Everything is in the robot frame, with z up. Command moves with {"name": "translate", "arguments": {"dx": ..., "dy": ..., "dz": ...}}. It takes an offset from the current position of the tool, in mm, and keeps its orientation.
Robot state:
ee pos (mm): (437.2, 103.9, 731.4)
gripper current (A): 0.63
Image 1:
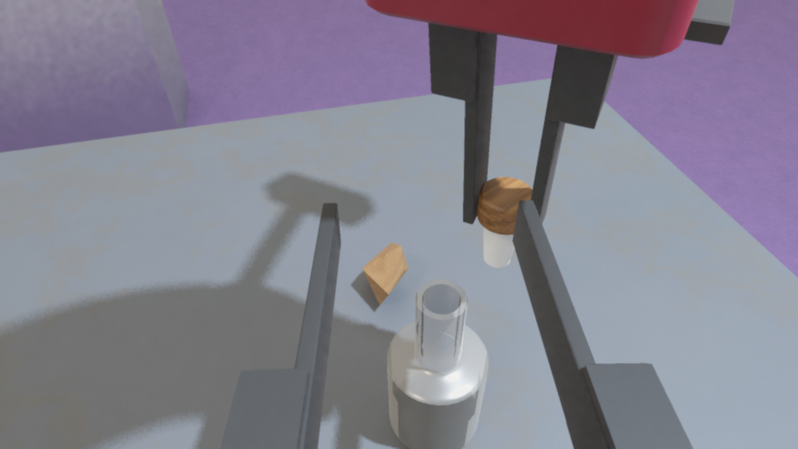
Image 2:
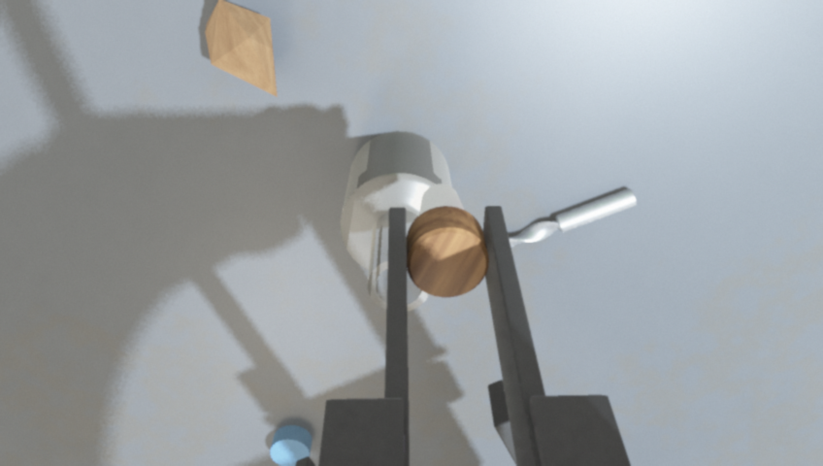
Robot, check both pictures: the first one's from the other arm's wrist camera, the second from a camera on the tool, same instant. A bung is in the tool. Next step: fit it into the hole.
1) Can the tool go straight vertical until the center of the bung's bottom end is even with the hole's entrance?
{"name": "translate", "arguments": {"dx": 0.0, "dy": 0.0, "dz": -0.3}}
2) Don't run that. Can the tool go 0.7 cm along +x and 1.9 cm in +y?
{"name": "translate", "arguments": {"dx": 7.0, "dy": 19.0, "dz": 0.0}}
